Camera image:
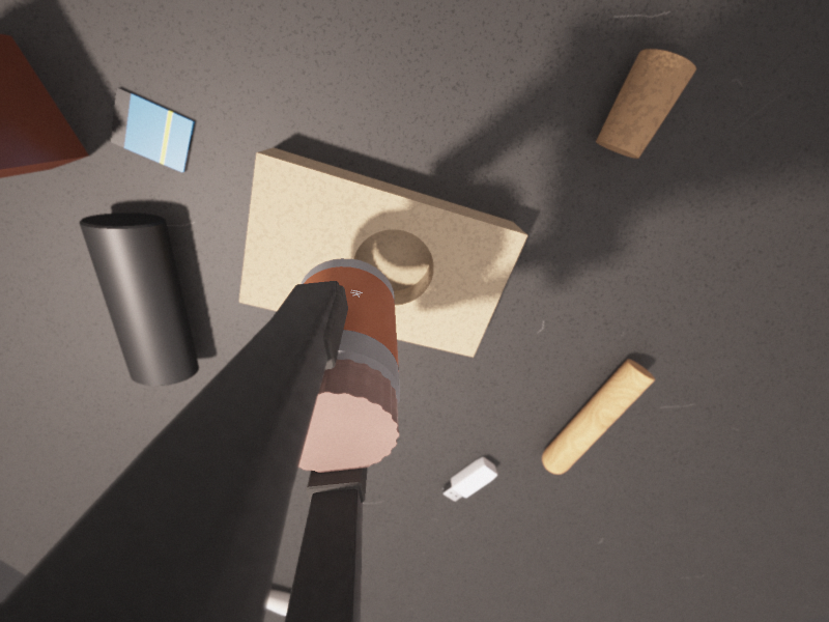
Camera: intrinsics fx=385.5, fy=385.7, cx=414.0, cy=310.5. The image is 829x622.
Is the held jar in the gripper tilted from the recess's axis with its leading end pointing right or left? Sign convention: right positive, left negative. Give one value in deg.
-3
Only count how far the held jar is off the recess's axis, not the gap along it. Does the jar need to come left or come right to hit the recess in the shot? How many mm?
Right, 19 mm
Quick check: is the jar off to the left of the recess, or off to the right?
It's off to the left.
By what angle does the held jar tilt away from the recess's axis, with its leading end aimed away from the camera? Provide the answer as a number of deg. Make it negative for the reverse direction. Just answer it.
-10
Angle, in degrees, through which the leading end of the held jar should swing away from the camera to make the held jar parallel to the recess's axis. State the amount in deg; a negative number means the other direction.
10
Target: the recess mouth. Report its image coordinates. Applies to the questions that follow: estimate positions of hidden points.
[393, 269]
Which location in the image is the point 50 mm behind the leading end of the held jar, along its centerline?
[337, 391]
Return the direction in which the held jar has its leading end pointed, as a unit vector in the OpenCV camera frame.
[-0.08, -0.61, 0.79]
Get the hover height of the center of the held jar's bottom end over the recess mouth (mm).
33 mm
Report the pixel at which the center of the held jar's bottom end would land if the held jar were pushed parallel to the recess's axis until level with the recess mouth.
[354, 267]
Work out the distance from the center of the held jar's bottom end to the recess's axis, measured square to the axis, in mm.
19 mm
